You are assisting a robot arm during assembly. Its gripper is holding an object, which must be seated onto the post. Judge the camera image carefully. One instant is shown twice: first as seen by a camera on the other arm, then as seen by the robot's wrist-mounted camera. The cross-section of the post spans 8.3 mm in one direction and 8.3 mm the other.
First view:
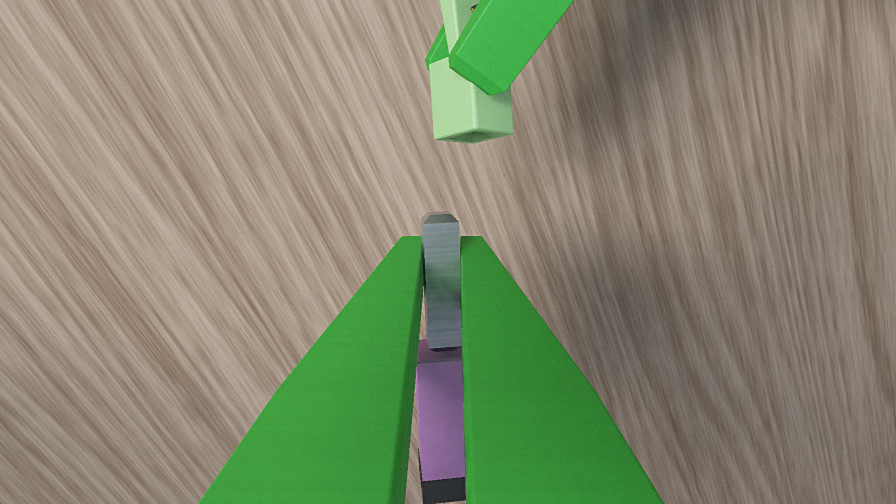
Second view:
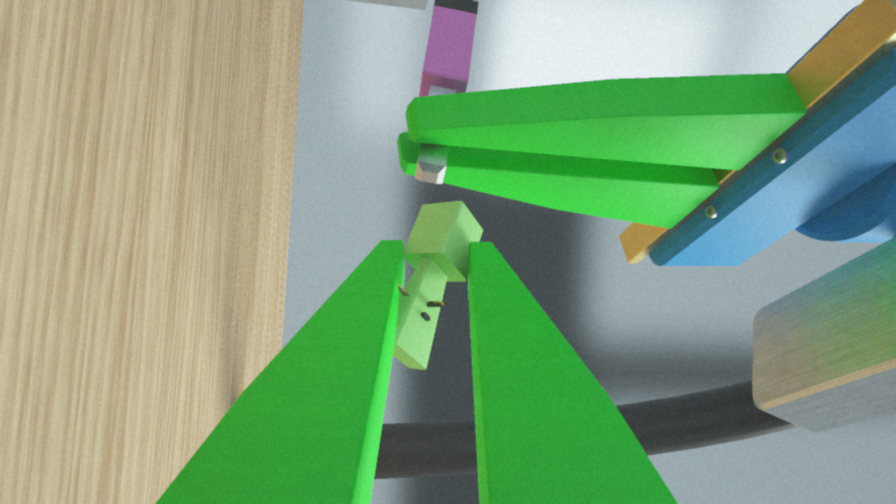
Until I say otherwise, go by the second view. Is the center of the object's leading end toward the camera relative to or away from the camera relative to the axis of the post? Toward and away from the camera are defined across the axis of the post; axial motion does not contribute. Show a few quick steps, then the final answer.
The second view: leading end at [452, 217], post at [429, 177]
The first view: leading end at [473, 137], post at [439, 212]
Let g be the gap along the axis, d the offset away from the second view's camera, and s the offset to the right in the second view
s ≈ 7.9 mm
In the second view it looks 9.3 mm out along the axis: 0.8 g + 0.61 d - 0.02 s = 9.3
In the first view it looks 8.1 mm across the axis (right is positive): -0.99 d + 0.15 s = 8.1
Solving: g = 17.1 mm, d = -7.0 mm
Final answer: toward
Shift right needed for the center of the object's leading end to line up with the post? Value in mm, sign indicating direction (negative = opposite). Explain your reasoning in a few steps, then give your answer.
Leading end at [452, 217], post at [429, 177]
Gap along the axis ≈ 17.3 mm
Pushed straight on, it lands at [459, 166]
Its miss has a component of 27.9 px right
Scale that way ≈ 3.52 px/mm
Offset = 27.9 / 3.52 = 7.9 mm
Final answer: -7.9
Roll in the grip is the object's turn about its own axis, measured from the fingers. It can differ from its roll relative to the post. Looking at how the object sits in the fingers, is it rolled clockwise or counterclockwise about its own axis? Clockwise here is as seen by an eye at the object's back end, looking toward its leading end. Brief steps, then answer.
Across its leading end, its midline runs from [433, 219] to [473, 215]
Square in the fingers, that would run from [429, 211] to [476, 223]
So it's rolled about 31° counterclockwise
Final answer: counterclockwise
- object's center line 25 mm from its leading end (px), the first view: [466, 20]
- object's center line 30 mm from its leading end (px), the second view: [415, 317]
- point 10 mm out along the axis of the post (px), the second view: [425, 205]
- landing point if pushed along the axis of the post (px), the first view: [475, 216]
